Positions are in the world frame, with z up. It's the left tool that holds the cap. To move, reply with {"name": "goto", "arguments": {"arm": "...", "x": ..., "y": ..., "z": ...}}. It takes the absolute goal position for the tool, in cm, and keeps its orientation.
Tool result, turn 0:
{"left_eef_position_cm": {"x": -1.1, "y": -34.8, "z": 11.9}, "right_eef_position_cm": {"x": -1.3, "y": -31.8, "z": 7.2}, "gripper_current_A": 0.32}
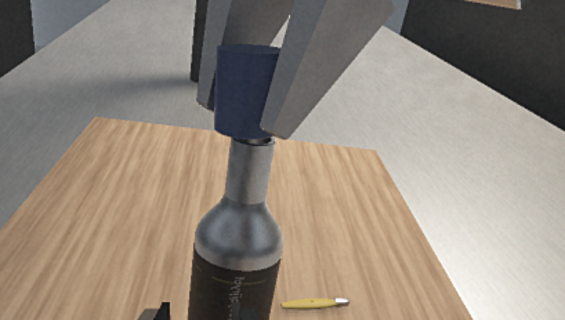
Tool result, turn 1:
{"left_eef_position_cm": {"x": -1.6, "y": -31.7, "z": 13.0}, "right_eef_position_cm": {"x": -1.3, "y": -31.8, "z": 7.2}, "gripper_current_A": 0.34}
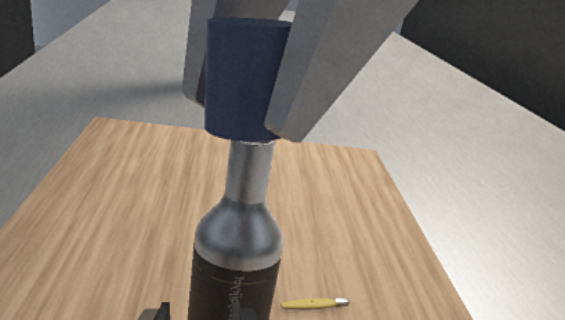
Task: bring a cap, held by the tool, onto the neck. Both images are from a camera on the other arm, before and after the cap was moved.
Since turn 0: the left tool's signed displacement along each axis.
{"x": -0.5, "y": 3.1, "z": 1.1}
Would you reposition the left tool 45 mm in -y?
{"name": "goto", "arguments": {"arm": "left", "x": -1.6, "y": -36.2, "z": 13.0}}
